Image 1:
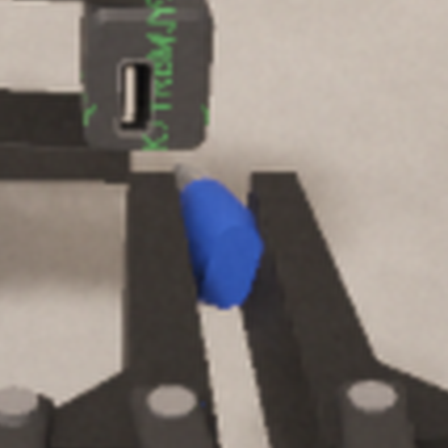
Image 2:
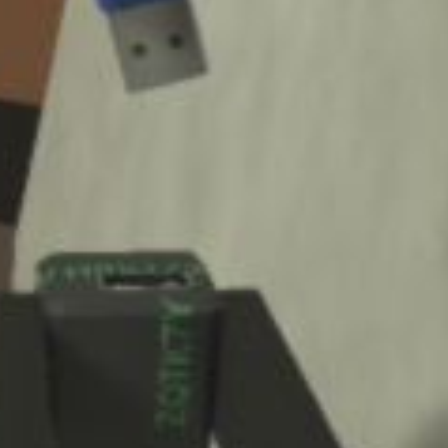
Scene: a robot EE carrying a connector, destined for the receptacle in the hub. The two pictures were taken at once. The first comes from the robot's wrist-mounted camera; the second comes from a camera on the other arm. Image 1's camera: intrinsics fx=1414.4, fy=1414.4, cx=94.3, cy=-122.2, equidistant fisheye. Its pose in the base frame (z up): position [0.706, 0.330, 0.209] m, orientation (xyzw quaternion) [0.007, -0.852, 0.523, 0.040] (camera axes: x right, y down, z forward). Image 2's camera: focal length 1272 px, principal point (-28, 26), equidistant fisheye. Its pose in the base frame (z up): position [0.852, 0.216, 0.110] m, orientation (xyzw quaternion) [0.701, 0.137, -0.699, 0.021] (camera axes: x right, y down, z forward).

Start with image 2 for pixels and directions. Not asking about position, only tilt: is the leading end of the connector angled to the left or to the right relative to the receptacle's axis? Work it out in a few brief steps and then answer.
Leading end at (169, 81)
10 mm back along its center line: (151, 13)
If it were straight, that would be at (172, 12)
The difference has a component of 20.7 px to the left
At about 7.14 px/mm, that's 20.7 / 7.14 = 2.9 mm
Its tail end leans asin(2.9 / 10) = 17° that way, so its leading end points to the right
Answer: right
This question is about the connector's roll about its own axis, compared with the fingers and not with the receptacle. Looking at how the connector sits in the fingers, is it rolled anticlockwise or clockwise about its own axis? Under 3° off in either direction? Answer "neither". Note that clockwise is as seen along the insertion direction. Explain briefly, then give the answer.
Across its leading end, its midline runs from (129, 90) to (210, 71)
Square in the fingers, that would run from (128, 93) to (209, 69)
So it's rolled about 15° clockwise
Answer: clockwise
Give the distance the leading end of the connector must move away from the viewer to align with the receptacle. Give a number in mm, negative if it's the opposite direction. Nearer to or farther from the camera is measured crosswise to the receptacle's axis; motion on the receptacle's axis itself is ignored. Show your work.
Image 2: leading end at (169, 81), receptacle at (145, 280)
Image 1: leading end at (177, 204), receptacle at (135, 98)
Let g be the gap along the axis, d the offset away from image 2's camera, and s the offset to the right in image 2
s ≈ 2.2 mm
In image 2 it looks 28.0 mm out along the axis: 0.91 g + 0.41 d = 28.0
In image 1 it looks 3.7 mm across the axis (right is positive): 0.94 d - 0.35 s = 3.7
Solving: g = 28.6 mm, d = 4.8 mm
Answer: -4.8
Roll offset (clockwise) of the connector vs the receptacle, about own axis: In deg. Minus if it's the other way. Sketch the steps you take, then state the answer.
Across its leading end, its midline runs from (129, 90) to (210, 71)
Matched to the receptacle, that would run from (129, 93) to (209, 69)
So it's rolled about 16° clockwise
Answer: 16
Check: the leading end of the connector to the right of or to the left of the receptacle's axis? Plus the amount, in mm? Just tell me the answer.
right, 2.2 mm
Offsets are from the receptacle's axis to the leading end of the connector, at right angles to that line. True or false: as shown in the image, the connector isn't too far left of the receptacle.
True
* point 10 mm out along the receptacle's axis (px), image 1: (139, 127)
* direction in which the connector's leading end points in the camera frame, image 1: [-0.16, -0.03, 0.99]
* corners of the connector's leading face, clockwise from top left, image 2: (131, 87), (211, 68), (209, 75), (126, 94)
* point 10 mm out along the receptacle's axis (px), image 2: (148, 215)
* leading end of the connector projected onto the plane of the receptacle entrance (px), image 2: (161, 267)
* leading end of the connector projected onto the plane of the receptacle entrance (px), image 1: (161, 115)
